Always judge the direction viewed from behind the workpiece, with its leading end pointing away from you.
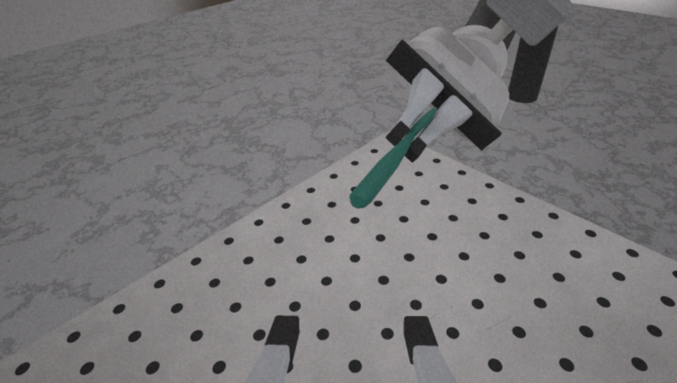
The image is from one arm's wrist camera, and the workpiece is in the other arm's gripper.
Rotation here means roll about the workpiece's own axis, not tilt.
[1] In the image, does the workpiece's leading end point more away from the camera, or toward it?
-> Toward
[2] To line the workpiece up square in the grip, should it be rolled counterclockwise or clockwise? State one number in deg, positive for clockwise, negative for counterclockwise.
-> +3
